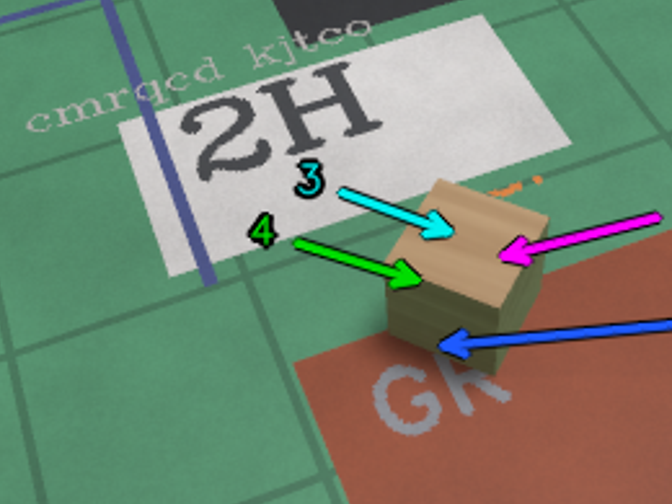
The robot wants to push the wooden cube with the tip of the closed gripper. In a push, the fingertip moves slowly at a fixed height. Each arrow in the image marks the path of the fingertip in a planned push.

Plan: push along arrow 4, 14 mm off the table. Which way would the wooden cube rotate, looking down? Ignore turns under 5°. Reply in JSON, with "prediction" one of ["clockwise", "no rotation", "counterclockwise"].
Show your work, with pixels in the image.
The push goes from (297, 243) to (416, 280).
In the image, it goes mostly right.
The center of mass is at (466, 277). Projected to the push's height, it's at (466, 267).
The push's line passes below the center of mass.
Pushing right, below the center of mass, turns it counterclockwise.
Answer: {"prediction": "counterclockwise"}
